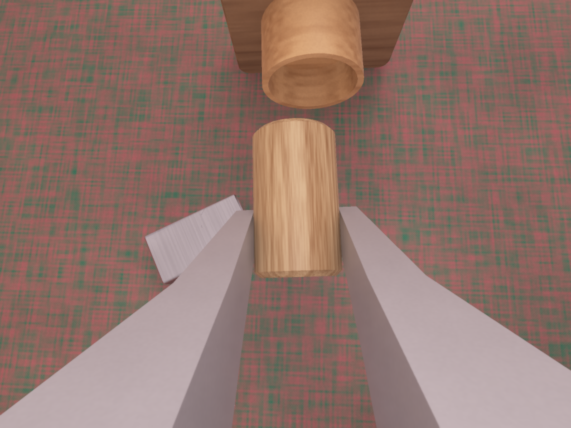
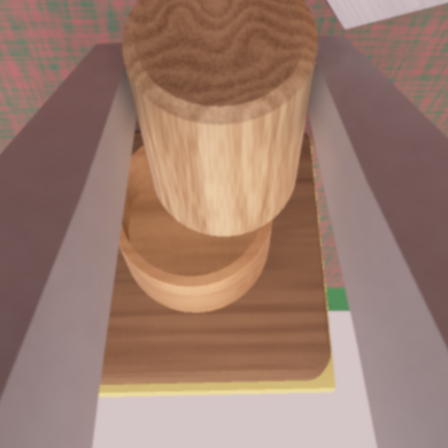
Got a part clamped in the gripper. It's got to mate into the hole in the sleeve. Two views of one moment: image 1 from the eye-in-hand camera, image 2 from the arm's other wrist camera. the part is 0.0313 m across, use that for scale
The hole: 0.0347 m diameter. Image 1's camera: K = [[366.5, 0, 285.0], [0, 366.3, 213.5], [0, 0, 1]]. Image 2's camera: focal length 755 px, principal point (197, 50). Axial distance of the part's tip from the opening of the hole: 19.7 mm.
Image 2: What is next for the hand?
Shift the part 8 mm left. Then push it straight in.
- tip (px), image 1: (293, 133)
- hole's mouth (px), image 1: (312, 84)
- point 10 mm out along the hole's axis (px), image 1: (313, 108)
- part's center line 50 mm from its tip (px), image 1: (298, 265)
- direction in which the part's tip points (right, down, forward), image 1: [-0.03, -0.98, 0.17]
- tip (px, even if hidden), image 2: (223, 169)
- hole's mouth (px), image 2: (191, 203)
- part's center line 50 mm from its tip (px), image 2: (219, 44)
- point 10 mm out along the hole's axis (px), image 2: (189, 188)
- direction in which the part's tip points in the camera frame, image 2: [0.04, 0.54, 0.84]
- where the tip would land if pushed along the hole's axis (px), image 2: (224, 200)
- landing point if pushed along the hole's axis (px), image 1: (291, 86)
